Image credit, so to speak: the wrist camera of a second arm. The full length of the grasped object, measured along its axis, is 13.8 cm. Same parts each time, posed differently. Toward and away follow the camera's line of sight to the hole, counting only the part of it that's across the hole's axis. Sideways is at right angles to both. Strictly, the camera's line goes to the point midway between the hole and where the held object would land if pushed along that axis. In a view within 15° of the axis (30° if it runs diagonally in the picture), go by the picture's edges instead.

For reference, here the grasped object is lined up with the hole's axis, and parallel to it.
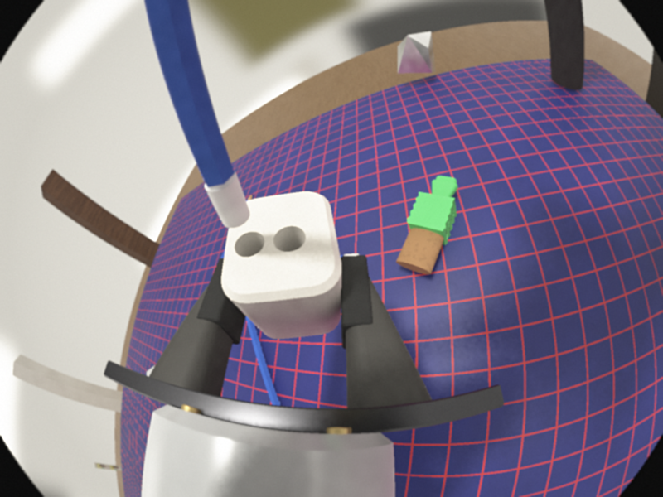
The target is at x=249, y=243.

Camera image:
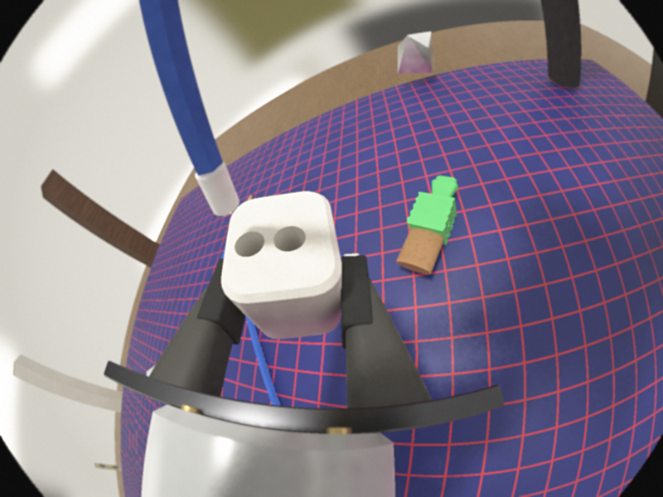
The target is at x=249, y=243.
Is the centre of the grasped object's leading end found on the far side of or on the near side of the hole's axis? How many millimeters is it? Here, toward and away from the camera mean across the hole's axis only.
5 mm to the far side
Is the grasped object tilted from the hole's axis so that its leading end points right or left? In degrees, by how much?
0°
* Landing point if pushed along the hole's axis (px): x=240, y=234

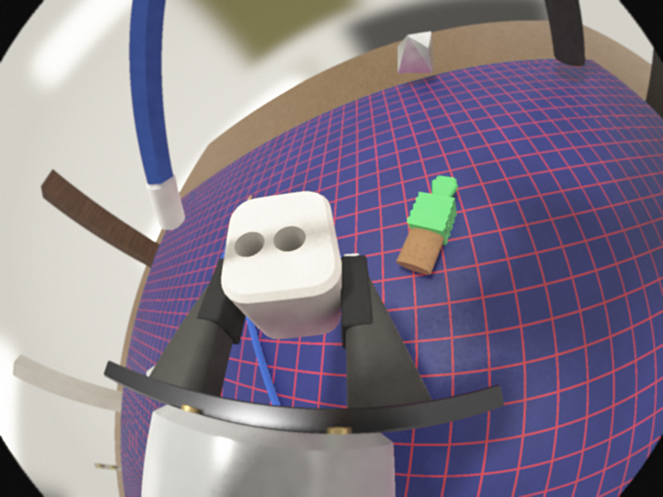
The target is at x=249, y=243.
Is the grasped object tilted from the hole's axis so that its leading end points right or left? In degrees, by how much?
15° left
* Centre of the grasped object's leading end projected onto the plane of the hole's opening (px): x=194, y=253

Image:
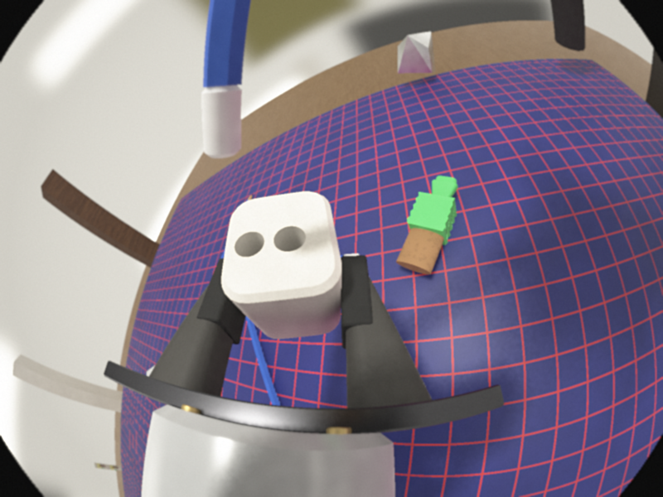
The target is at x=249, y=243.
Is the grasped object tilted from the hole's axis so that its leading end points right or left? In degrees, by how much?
16° left
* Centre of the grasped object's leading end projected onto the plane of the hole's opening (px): x=257, y=242

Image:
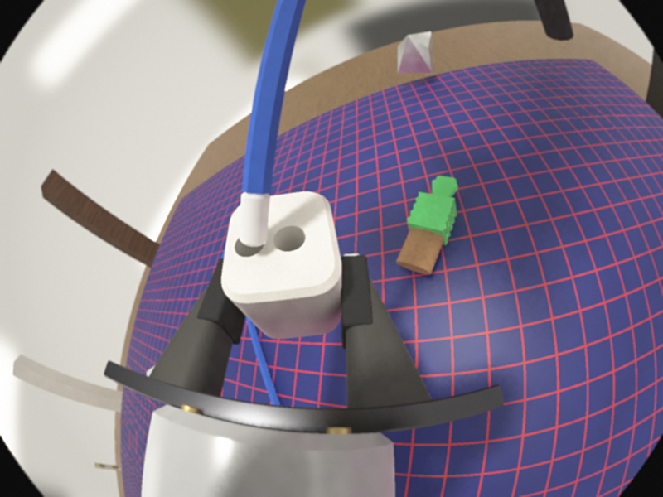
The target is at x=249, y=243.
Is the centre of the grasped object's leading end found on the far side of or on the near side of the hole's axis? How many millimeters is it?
3 mm to the near side
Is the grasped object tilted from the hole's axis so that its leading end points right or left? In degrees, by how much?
26° left
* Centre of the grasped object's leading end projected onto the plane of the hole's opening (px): x=255, y=248

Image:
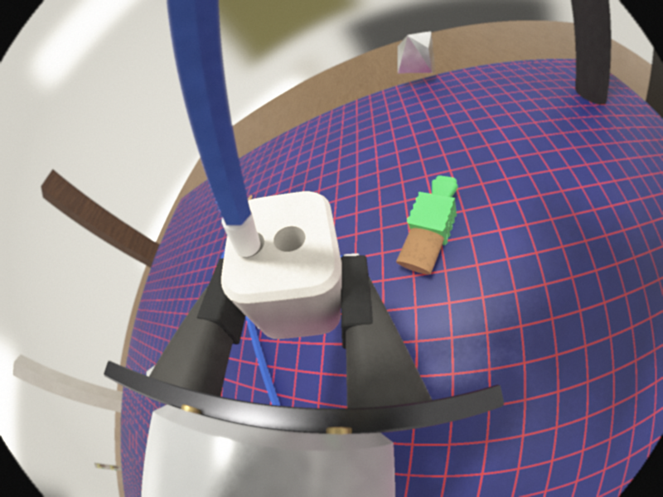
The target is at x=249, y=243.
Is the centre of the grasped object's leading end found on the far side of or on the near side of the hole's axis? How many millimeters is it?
2 mm to the near side
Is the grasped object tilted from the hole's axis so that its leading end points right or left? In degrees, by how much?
4° left
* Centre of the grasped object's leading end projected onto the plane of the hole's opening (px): x=248, y=249

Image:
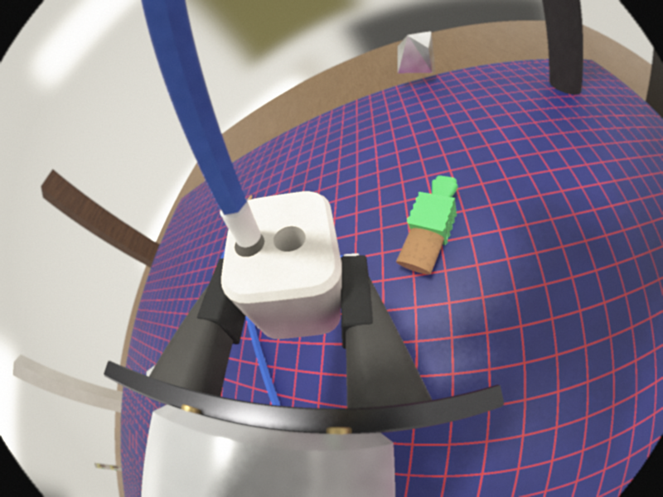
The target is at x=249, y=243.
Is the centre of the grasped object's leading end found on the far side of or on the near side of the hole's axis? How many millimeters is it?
1 mm to the far side
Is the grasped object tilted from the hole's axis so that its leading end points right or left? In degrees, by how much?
1° right
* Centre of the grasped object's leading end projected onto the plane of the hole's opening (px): x=250, y=240

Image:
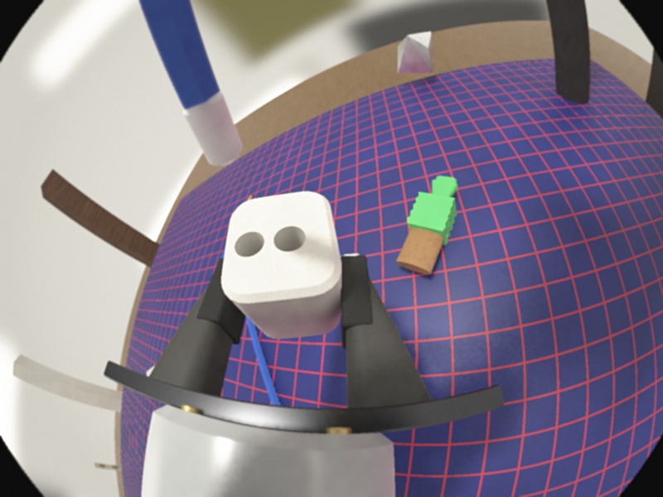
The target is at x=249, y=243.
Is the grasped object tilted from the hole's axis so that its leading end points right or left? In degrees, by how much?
6° right
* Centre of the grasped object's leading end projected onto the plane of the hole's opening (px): x=260, y=242
